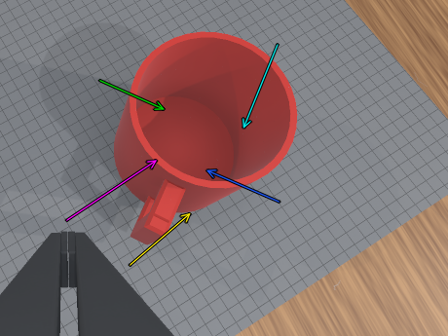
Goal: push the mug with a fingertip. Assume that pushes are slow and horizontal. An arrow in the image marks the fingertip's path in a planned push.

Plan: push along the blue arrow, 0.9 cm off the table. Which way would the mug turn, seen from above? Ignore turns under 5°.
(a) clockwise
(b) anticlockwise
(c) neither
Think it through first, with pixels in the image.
The push goes from (279, 201) to (207, 170).
In the image, it goes mostly left.
The center of mass is at (184, 143). Projected to the push's height, it's at (174, 155).
The push's line passes through the center of mass.
Pushing left, through the center of mass, slides it with almost no turn.
Answer: c
